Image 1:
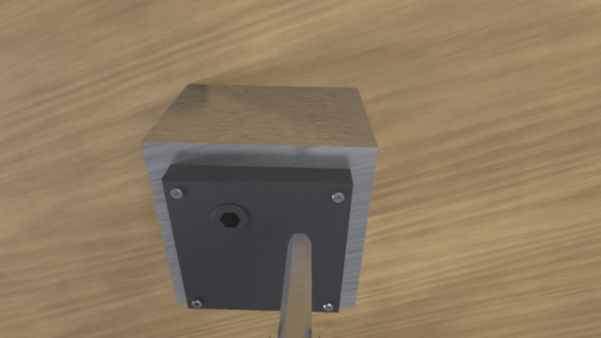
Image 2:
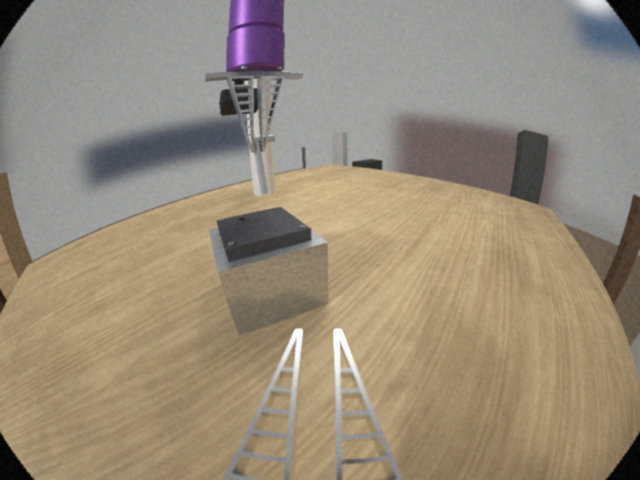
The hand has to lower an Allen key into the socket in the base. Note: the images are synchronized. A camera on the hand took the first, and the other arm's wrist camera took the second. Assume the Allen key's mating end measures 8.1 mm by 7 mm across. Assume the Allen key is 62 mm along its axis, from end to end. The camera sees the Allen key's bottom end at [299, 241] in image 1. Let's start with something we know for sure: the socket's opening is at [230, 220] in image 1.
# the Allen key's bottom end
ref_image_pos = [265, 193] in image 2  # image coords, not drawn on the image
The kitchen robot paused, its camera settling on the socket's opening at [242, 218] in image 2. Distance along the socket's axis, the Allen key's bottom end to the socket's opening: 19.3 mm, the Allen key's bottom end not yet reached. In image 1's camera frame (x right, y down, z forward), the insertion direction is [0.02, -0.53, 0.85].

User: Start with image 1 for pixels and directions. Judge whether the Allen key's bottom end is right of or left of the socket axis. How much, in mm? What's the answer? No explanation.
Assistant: 27.3 mm right
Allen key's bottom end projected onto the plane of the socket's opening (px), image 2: [266, 211]
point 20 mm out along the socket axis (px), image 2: [239, 199]
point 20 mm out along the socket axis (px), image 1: [220, 254]
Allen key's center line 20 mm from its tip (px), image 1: [298, 272]
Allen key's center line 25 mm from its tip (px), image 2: [260, 170]
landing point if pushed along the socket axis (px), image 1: [300, 208]
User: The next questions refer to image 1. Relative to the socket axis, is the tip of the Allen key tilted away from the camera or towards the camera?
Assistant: away
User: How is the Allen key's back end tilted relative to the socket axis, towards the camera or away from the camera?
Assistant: towards
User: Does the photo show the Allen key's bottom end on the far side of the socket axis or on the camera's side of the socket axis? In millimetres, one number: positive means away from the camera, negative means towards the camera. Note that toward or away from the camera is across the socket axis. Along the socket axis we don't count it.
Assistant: -10.8
